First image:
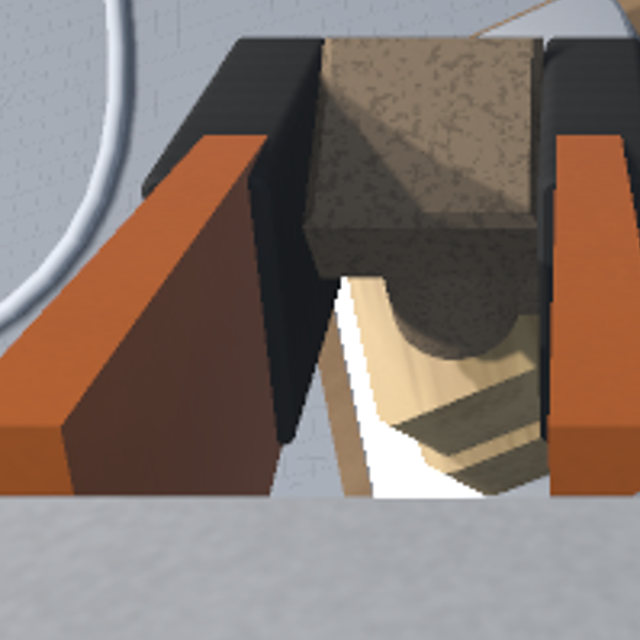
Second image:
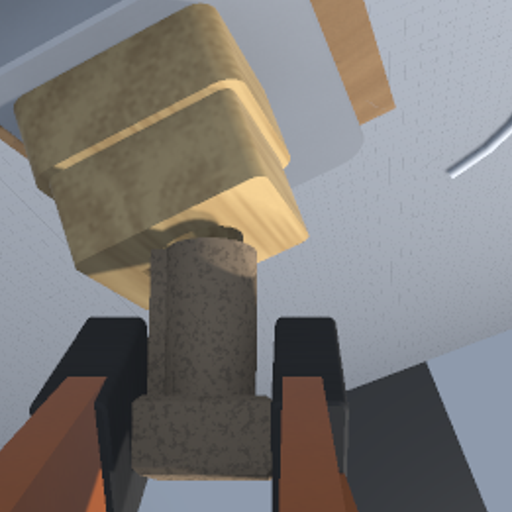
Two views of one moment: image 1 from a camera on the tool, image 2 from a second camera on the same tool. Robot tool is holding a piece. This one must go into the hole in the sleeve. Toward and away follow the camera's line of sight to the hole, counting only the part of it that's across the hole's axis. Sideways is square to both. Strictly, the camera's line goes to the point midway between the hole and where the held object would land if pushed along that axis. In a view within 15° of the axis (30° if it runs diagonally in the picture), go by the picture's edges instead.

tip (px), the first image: [456, 300]
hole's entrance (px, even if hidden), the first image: [482, 263]
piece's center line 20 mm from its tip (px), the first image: [441, 211]
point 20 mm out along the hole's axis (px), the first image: [406, 195]
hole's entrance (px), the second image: [199, 251]
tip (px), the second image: [212, 252]
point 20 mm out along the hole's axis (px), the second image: [237, 359]
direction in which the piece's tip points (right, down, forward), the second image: [0.00, -0.99, 0.14]
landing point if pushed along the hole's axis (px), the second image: [205, 233]
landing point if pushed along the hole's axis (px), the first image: [469, 309]

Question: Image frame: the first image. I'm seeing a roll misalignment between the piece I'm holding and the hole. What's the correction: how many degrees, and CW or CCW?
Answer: 15° CCW

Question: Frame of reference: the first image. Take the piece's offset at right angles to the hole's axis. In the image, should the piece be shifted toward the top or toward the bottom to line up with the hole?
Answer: Toward the top

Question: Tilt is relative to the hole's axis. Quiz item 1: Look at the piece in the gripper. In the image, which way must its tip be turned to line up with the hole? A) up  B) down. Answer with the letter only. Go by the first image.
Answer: A

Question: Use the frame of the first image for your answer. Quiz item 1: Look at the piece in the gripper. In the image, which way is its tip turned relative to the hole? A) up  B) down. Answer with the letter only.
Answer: B

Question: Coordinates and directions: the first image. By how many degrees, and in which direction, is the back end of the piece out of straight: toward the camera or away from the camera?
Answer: 10°, toward the camera
